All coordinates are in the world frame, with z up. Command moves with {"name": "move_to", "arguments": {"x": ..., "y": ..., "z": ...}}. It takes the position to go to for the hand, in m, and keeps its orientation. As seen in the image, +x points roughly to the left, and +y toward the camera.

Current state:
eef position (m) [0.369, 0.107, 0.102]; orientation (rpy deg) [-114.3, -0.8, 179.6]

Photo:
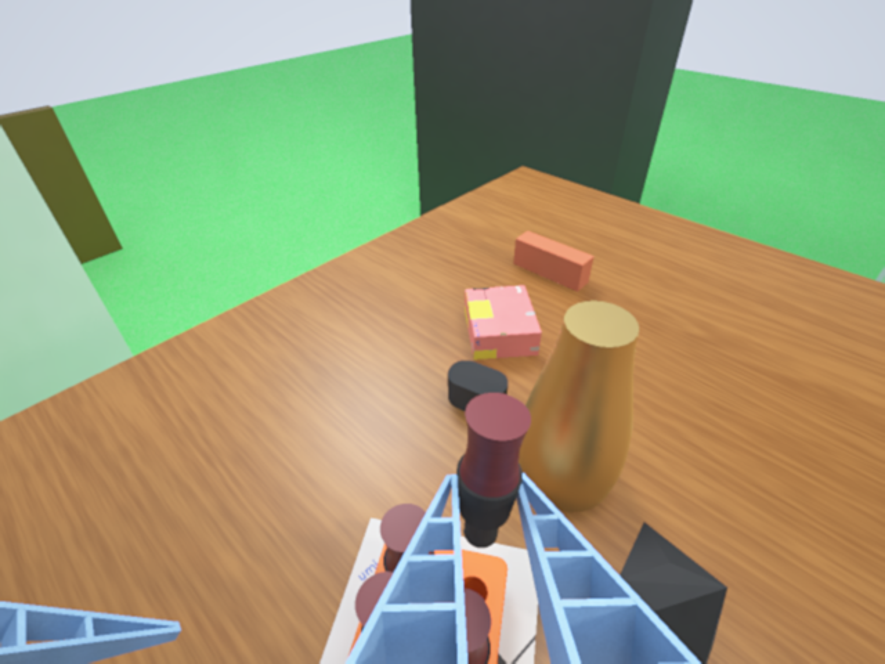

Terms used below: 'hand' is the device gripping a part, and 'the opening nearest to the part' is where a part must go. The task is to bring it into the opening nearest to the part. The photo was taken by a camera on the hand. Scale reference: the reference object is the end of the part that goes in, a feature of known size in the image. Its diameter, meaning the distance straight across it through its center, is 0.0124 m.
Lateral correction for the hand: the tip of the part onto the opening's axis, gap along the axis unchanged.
{"name": "move_to", "arguments": {"x": 0.371, "y": 0.108, "z": 0.102}}

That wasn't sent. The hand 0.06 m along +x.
{"name": "move_to", "arguments": {"x": 0.429, "y": 0.107, "z": 0.102}}
